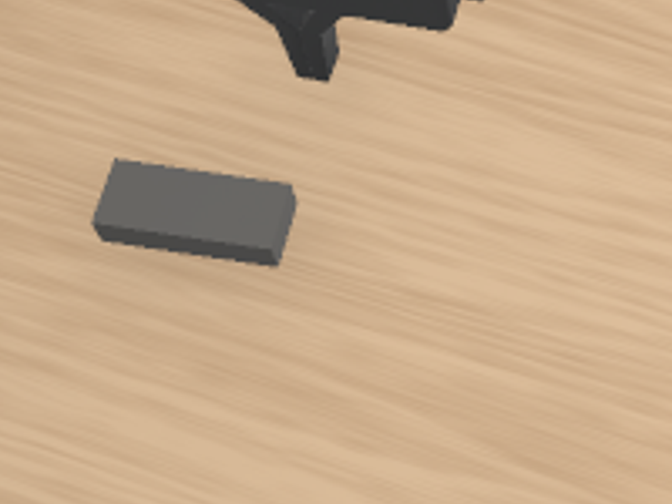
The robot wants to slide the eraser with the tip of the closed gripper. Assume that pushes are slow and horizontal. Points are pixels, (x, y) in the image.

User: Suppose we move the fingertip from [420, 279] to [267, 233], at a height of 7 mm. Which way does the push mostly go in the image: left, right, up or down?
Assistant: left

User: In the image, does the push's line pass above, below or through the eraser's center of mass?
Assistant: Through it

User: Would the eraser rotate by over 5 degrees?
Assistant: No
